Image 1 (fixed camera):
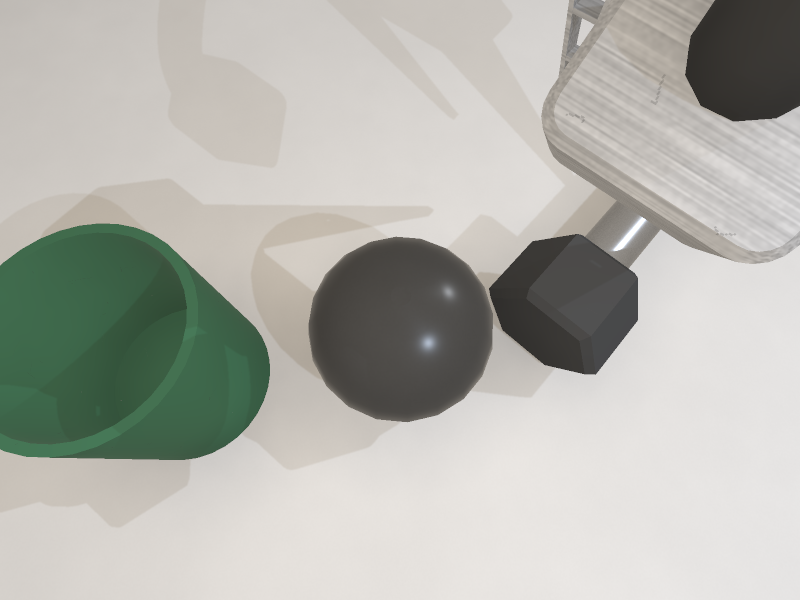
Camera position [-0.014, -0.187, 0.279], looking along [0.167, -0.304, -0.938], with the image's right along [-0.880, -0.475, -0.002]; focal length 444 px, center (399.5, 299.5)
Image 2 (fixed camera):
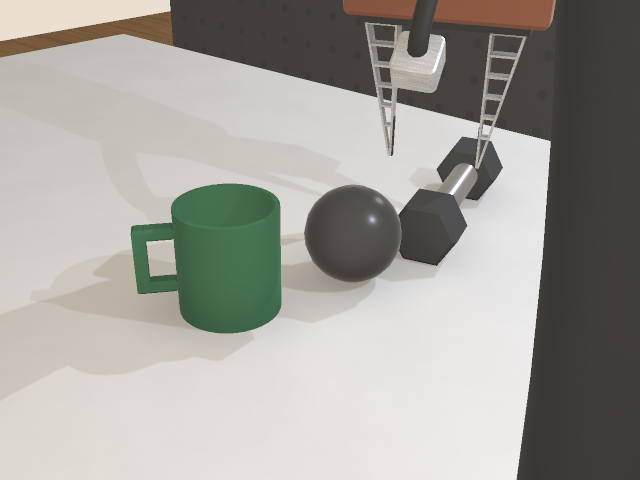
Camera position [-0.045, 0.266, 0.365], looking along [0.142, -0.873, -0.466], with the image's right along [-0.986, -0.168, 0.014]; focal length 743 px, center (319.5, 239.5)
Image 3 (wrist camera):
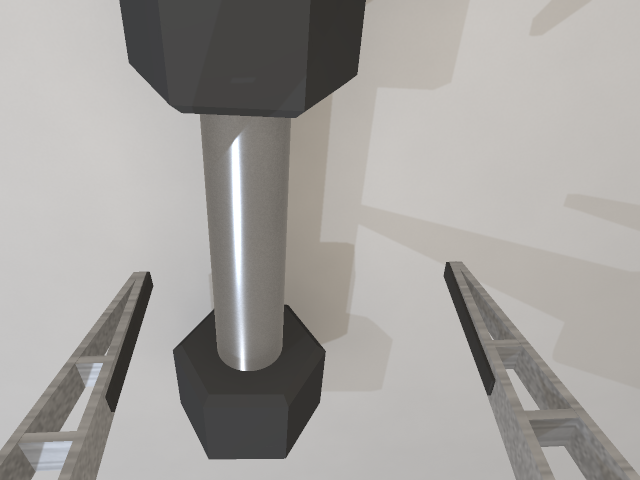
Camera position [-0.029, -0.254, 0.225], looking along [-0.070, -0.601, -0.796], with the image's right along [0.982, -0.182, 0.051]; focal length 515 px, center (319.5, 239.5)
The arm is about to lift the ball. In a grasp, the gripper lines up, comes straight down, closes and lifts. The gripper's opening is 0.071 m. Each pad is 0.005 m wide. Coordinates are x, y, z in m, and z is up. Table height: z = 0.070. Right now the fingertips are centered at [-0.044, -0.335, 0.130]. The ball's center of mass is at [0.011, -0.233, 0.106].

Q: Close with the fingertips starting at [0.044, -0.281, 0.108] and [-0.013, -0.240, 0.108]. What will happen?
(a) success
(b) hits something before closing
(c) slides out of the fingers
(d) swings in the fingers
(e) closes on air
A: b
